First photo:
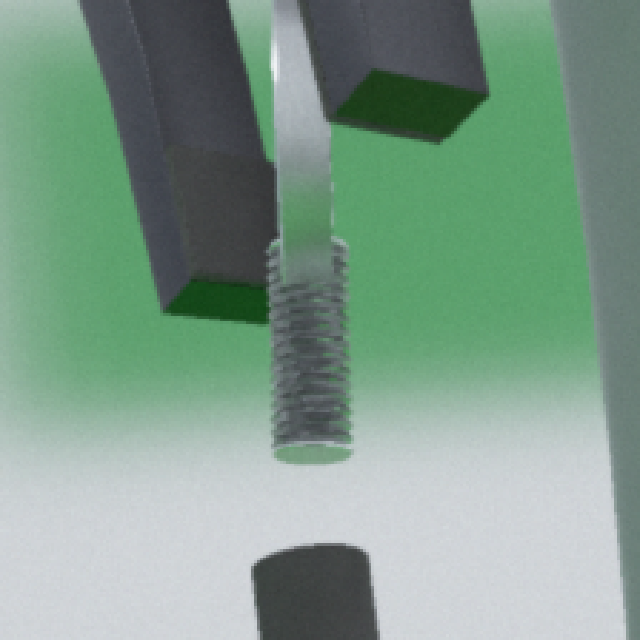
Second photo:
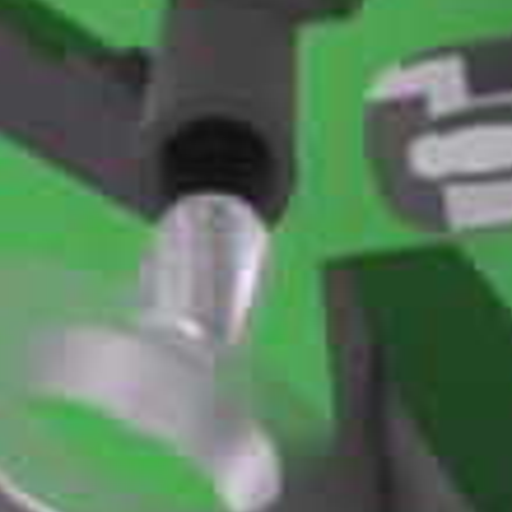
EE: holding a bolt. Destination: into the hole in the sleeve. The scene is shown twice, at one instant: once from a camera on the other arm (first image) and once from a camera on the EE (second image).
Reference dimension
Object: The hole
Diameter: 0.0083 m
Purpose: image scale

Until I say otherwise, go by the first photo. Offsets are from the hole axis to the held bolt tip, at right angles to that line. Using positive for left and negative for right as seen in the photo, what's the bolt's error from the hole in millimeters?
-1.5 mm
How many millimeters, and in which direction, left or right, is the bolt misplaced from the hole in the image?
1.5 mm, right
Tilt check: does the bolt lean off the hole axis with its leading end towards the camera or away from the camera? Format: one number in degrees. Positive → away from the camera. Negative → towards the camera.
+5
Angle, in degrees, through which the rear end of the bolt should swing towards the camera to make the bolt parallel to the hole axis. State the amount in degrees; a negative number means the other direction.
-5
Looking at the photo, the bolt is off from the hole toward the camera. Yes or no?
No
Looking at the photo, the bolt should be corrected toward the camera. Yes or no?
Yes
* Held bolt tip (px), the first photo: [312, 456]
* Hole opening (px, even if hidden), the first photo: [309, 559]
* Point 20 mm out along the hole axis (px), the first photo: [285, 358]
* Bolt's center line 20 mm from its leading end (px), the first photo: [308, 252]
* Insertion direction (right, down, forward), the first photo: [0.12, 0.98, -0.18]
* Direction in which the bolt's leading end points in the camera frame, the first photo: [0.03, 1.00, -0.09]
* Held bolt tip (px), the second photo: [213, 248]
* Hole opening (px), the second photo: [215, 173]
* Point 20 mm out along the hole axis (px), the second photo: [206, 274]
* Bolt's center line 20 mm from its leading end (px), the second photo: [160, 375]
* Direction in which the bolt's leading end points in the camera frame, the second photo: [0.17, -0.37, 0.91]
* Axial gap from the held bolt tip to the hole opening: 10.3 mm
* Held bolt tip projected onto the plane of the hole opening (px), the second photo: [217, 197]
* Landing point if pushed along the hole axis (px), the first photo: [325, 560]
